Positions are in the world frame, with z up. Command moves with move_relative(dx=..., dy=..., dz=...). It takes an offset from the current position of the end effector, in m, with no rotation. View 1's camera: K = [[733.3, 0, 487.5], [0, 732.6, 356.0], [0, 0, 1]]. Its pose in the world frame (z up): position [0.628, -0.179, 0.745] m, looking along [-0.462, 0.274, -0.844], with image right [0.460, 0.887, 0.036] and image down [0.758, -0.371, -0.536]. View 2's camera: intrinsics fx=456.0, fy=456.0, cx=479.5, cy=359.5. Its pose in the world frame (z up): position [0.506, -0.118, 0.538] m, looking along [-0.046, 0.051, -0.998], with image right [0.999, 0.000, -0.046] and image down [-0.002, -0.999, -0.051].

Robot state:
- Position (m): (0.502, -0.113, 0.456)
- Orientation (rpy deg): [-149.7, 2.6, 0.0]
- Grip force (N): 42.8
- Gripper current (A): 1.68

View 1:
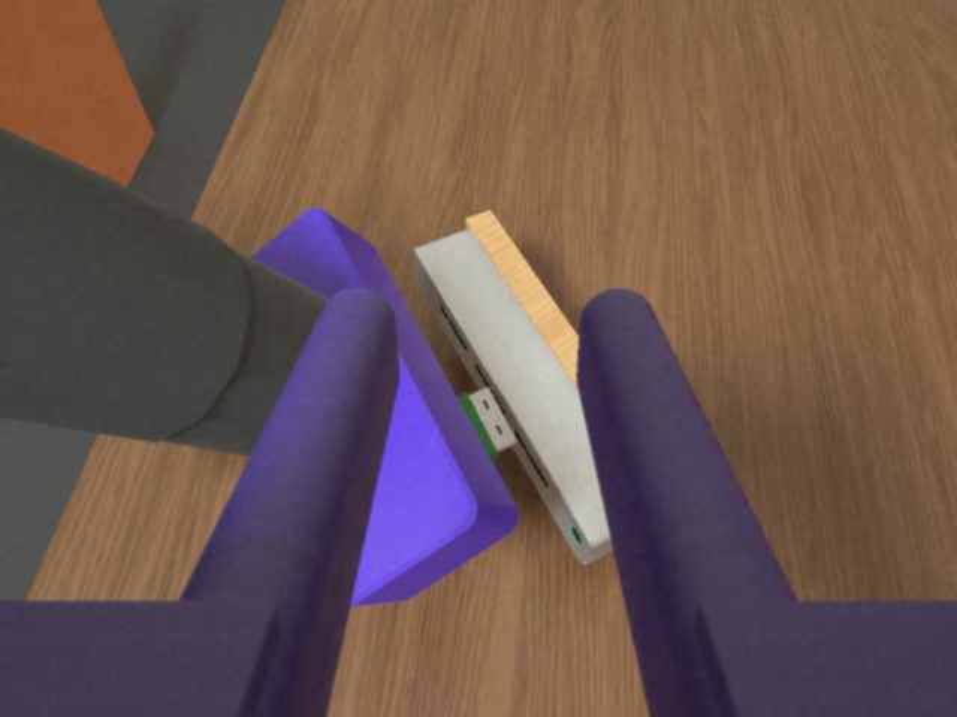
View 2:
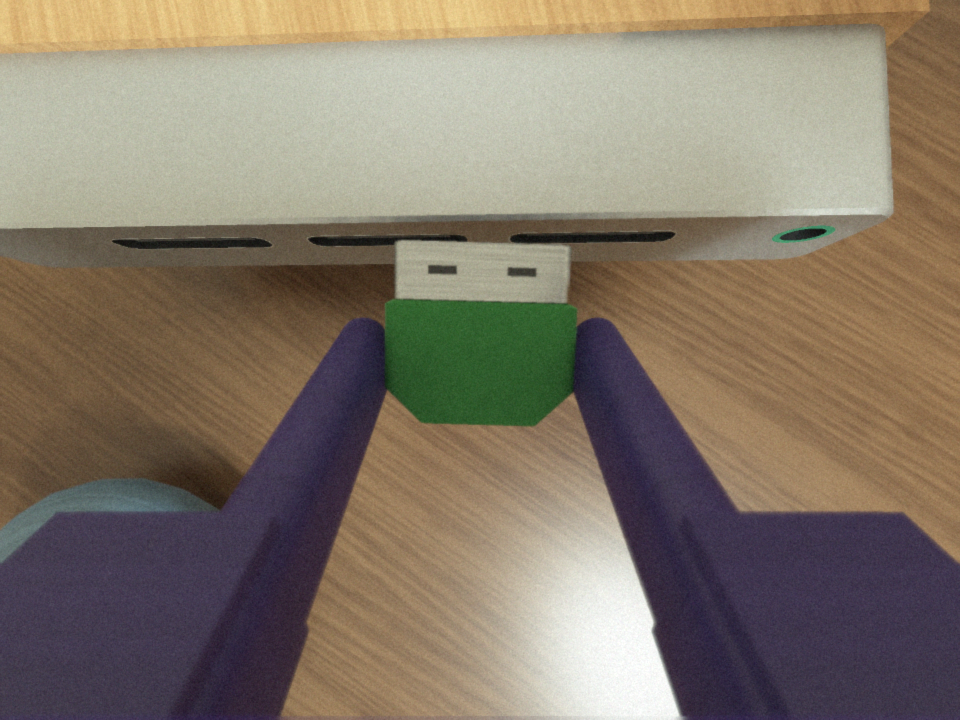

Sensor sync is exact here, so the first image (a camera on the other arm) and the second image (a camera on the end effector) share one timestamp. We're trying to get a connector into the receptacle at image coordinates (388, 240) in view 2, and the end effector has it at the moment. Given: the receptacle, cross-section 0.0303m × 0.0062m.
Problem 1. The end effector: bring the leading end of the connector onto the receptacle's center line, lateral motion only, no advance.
move_relative(dx=-0.018, dy=0.000, dz=-0.009)

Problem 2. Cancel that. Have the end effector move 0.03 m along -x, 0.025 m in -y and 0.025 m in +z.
move_relative(dx=-0.030, dy=-0.025, dz=0.025)
